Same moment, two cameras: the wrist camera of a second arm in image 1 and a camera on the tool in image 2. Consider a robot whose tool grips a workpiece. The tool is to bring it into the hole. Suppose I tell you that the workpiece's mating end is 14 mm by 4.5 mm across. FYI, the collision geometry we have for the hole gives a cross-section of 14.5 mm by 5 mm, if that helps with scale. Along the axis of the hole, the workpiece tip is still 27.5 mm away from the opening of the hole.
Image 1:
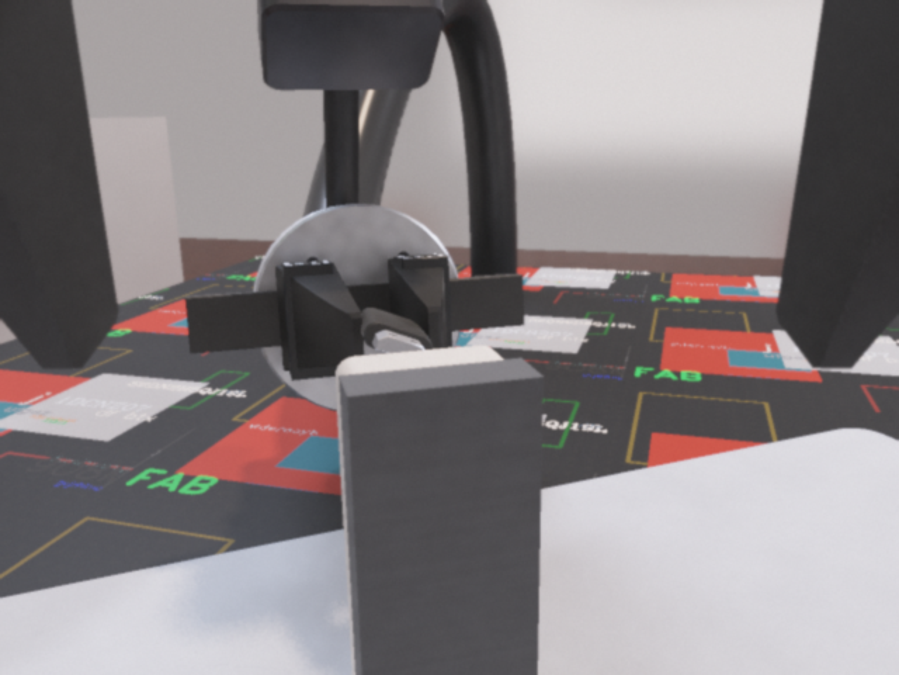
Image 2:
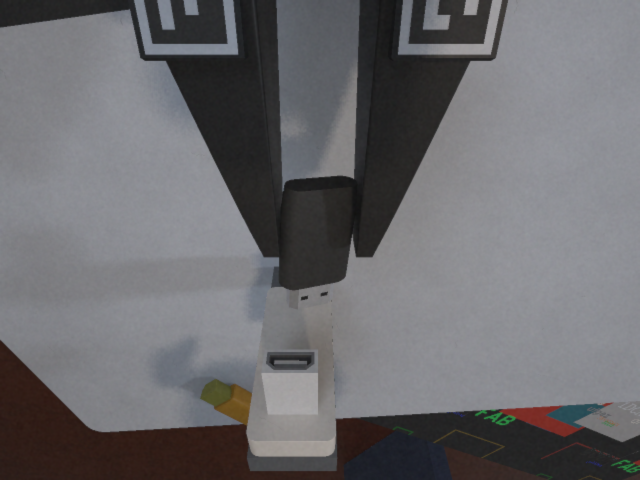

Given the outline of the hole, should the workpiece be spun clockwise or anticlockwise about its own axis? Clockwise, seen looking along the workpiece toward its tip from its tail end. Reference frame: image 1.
clockwise
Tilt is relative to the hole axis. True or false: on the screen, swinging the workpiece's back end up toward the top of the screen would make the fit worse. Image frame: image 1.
False
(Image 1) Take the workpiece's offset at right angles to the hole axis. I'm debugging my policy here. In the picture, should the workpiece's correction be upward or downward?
Upward
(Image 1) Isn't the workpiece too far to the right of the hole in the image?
Yes
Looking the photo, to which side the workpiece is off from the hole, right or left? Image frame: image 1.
Right
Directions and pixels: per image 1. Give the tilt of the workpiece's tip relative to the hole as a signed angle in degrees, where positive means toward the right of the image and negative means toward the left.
-5°
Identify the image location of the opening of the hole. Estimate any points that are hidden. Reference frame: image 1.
x=395, y=378
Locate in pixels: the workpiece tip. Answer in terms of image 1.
x=402, y=349
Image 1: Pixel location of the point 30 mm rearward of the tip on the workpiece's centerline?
x=391, y=329
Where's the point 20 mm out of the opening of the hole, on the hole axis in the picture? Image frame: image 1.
x=380, y=354
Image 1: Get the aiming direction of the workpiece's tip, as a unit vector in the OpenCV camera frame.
[0.17, 0.18, -0.97]
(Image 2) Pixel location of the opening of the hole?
x=290, y=361
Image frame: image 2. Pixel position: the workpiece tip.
x=310, y=302
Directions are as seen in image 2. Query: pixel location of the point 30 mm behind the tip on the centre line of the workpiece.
x=318, y=214
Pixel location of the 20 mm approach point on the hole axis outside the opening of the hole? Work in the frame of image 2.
x=287, y=322
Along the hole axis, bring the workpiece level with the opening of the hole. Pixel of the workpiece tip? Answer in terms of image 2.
x=311, y=357
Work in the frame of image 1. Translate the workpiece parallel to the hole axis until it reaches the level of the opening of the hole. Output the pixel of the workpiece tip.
x=425, y=381
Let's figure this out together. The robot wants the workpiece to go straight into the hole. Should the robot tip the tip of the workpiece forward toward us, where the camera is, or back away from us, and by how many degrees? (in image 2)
Back away from us, 5 degrees.
